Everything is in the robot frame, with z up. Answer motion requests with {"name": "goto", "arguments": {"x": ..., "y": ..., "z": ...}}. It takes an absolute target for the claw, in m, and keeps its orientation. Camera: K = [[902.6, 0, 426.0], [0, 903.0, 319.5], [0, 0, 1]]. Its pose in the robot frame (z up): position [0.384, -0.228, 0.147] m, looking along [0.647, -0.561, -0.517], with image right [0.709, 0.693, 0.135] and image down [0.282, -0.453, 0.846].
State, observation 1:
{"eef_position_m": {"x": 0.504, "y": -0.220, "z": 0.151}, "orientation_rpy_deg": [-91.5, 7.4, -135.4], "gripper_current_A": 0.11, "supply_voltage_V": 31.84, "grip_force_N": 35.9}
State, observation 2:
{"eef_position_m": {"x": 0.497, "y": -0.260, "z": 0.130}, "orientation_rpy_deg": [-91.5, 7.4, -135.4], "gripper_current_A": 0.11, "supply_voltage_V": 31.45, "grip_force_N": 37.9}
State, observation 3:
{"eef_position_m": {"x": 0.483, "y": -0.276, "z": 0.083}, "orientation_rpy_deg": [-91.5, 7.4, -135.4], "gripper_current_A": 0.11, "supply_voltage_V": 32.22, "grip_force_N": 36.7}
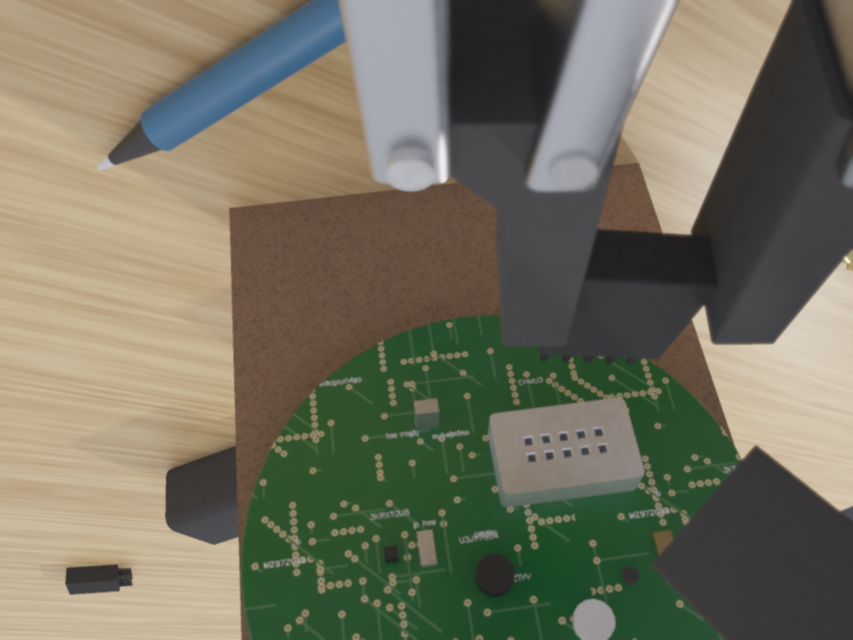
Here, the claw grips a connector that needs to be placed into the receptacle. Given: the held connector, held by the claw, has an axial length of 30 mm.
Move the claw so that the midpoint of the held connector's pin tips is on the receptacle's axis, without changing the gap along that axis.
{"name": "goto", "arguments": {"x": 0.484, "y": -0.275, "z": 0.083}}
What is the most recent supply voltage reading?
32.22 V
